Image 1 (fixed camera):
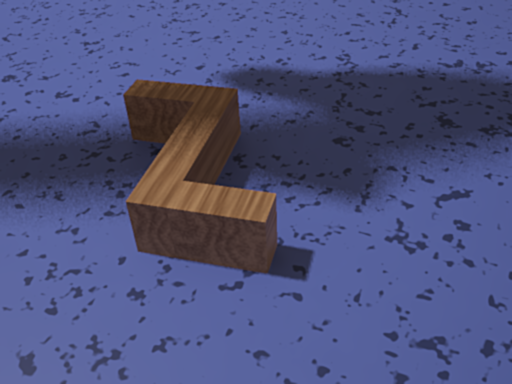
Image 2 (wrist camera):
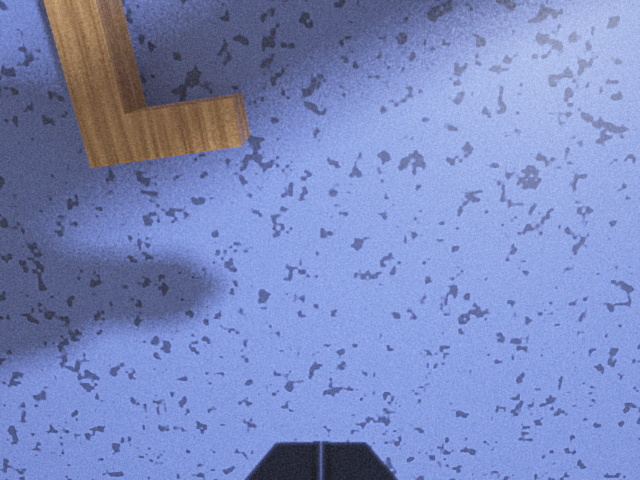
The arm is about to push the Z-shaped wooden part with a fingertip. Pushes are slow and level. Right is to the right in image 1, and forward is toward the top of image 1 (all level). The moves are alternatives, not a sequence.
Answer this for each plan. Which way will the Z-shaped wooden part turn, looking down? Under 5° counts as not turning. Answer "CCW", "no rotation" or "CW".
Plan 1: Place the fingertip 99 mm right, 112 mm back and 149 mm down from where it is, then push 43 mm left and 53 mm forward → CCW
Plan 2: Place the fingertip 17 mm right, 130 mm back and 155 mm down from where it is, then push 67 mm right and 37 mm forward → CCW
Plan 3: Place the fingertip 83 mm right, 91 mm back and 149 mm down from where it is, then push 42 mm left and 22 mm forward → CCW
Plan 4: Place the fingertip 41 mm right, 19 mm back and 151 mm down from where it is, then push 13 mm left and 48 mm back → CCW
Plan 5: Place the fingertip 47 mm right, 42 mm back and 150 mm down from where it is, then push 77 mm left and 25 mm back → CCW
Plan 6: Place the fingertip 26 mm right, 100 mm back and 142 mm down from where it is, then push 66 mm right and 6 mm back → CW
